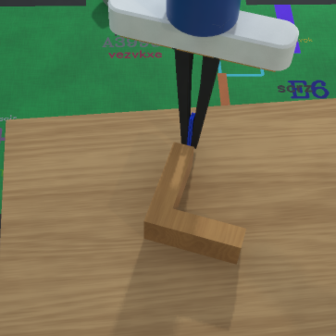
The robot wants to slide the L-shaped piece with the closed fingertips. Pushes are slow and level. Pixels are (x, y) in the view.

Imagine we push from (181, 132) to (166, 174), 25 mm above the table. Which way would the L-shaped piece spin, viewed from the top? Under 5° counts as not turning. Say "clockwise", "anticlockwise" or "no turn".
anticlockwise

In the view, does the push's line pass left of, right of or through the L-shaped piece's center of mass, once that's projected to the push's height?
Left of it

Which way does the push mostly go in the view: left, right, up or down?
down
